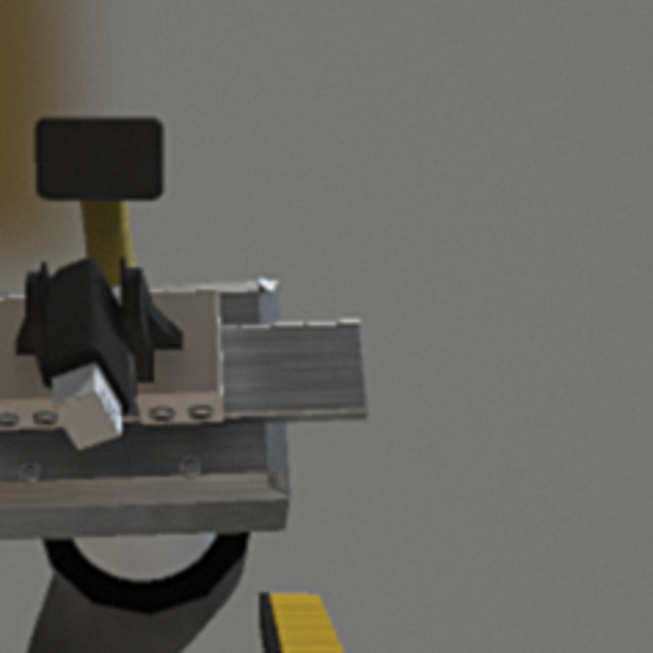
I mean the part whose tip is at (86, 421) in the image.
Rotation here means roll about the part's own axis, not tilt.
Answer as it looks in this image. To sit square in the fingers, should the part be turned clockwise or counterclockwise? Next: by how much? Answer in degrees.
Clockwise, 19°
